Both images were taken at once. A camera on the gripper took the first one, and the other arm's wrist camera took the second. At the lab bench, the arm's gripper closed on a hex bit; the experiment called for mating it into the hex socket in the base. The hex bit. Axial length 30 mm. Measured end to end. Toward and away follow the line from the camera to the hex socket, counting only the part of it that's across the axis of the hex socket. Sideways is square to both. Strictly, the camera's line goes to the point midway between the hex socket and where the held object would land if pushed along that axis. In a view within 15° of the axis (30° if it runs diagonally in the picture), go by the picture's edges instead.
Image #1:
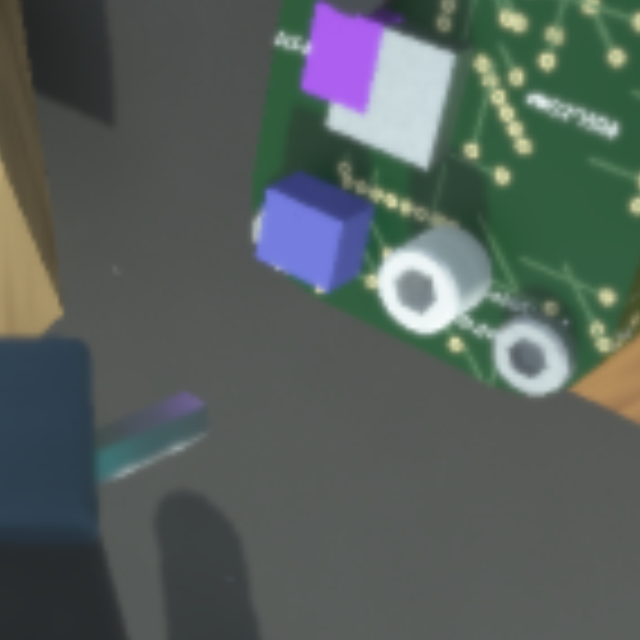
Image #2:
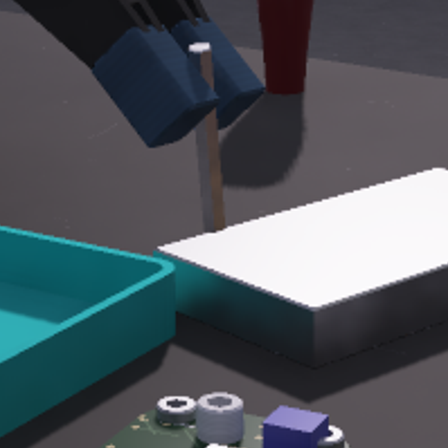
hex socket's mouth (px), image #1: (414, 290)
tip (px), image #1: (191, 416)
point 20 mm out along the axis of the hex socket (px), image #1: (270, 379)
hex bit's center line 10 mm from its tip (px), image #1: (103, 455)
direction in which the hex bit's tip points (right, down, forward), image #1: [0.70, -0.29, 0.65]
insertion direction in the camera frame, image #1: [0.72, -0.41, 0.57]
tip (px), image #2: (214, 228)
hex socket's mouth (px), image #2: (219, 401)
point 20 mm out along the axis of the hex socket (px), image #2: (218, 284)
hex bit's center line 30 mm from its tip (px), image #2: (199, 49)
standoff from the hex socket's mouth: 29.8 mm
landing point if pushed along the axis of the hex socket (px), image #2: (216, 404)
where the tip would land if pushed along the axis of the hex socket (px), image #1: (417, 278)
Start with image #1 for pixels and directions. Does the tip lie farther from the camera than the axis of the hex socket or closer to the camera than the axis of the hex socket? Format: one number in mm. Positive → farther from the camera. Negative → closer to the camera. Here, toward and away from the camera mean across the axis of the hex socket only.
-0.9
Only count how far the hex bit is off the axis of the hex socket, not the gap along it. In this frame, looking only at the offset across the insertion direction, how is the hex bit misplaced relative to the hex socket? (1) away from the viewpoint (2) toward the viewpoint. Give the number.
2
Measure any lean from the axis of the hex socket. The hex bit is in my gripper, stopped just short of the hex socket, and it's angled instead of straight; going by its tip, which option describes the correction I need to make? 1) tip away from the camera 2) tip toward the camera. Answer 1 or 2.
2
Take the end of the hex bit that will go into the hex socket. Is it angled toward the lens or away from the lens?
Away from the lens
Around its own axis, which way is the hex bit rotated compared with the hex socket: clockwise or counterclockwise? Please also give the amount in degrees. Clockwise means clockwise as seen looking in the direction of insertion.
clockwise, 2.7°
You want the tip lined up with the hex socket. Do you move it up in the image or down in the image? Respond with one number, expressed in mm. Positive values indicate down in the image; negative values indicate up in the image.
0.8
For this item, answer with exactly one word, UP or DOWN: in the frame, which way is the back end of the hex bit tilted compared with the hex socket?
UP
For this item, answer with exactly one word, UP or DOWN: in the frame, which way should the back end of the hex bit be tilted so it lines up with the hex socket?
DOWN
